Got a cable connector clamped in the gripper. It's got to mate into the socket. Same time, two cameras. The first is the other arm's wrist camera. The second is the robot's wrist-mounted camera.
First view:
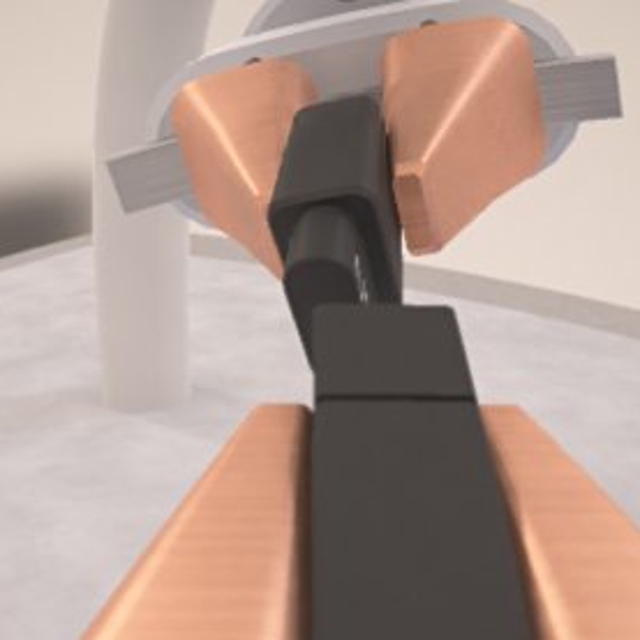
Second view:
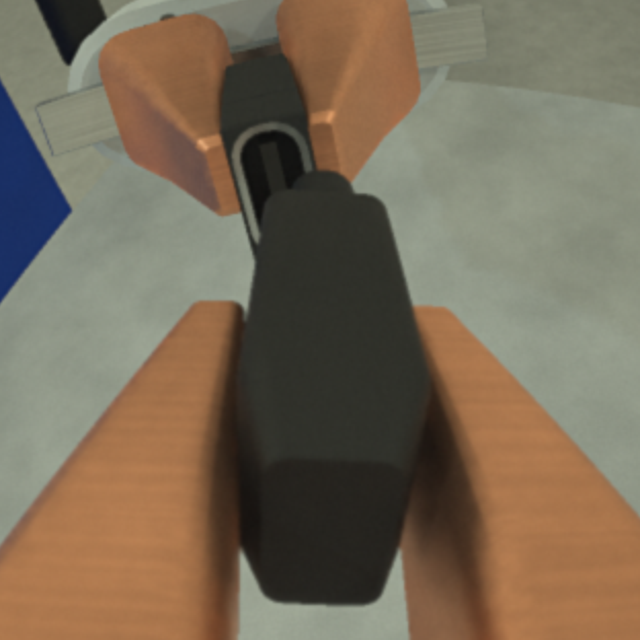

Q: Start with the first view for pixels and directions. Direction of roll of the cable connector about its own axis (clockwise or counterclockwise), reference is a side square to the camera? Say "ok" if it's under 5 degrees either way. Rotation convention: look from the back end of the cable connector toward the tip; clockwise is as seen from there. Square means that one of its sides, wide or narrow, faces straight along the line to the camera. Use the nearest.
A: clockwise
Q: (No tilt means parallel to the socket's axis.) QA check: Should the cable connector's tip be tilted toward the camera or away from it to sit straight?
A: The tip should be tilted 3° toward the camera.
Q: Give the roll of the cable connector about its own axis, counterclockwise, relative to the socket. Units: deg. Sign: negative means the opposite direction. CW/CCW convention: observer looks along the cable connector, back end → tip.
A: -14
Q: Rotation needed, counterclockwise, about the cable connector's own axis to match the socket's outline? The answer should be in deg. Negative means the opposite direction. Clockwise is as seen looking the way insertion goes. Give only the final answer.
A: +14
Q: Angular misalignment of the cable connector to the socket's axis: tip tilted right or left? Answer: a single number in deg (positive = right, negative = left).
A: -5
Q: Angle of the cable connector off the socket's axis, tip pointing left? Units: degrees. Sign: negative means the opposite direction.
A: +5
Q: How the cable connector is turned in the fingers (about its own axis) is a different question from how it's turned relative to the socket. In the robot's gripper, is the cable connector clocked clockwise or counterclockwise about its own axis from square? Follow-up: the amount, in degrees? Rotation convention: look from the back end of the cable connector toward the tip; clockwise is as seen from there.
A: 0 degrees
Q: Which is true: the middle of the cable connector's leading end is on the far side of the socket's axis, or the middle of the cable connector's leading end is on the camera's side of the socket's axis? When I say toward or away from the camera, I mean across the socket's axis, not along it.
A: far side
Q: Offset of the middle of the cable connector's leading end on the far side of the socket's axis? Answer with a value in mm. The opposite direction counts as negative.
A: +0.7
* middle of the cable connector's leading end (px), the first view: (331, 326)
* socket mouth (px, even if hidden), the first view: (379, 403)
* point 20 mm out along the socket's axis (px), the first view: (367, 283)
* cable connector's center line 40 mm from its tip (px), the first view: (349, 157)
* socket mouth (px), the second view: (278, 191)
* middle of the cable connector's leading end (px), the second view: (320, 236)
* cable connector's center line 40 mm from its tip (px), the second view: (326, 487)
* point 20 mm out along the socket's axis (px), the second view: (288, 263)
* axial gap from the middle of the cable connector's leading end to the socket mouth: 13.4 mm
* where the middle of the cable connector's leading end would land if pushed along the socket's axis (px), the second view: (309, 192)
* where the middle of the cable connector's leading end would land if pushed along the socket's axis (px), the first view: (333, 413)
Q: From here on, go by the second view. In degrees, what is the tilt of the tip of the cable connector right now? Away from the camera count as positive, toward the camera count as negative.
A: +3°
